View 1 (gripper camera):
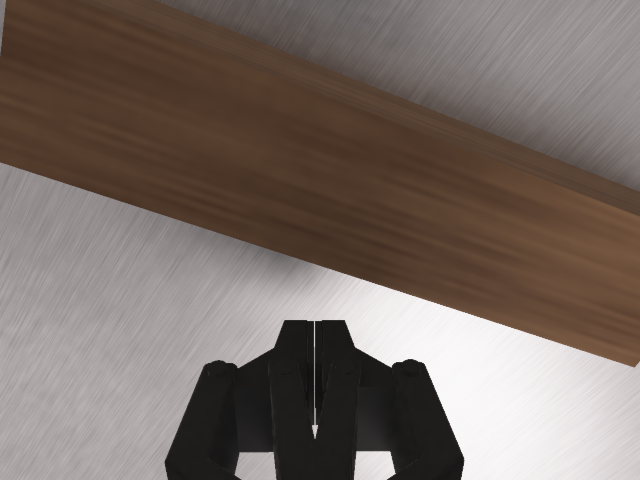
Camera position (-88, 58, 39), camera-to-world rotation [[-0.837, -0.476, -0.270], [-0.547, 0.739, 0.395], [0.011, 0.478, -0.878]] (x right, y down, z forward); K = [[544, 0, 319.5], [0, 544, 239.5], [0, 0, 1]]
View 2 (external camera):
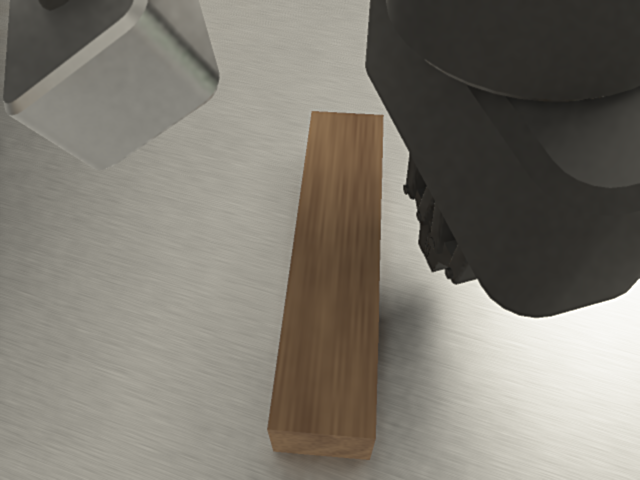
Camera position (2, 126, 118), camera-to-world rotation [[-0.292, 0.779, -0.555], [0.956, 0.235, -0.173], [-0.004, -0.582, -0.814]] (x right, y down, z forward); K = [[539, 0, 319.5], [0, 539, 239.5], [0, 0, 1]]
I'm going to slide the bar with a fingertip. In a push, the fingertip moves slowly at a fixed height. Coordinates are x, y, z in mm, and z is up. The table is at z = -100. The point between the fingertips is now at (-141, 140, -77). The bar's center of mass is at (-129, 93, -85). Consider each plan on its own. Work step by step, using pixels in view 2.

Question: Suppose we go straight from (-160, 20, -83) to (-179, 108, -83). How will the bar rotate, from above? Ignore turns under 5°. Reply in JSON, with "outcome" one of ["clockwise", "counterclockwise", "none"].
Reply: Center of mass: (336, 259)
Path: (215, 172) to (392, 183)
Looking along the push, its line passes 46 mm left of the center of mass.
Pushing on the left turns it clockwise.
Answer: {"outcome": "clockwise"}

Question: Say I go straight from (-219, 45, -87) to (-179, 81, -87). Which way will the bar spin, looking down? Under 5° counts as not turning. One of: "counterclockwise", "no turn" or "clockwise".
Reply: Center of mass: (336, 259)
Path: (298, 112) to (341, 176)
Looking along the push, its line passes 25 mm left of the center of mass.
Pushing on the left turns it clockwise.
Answer: clockwise
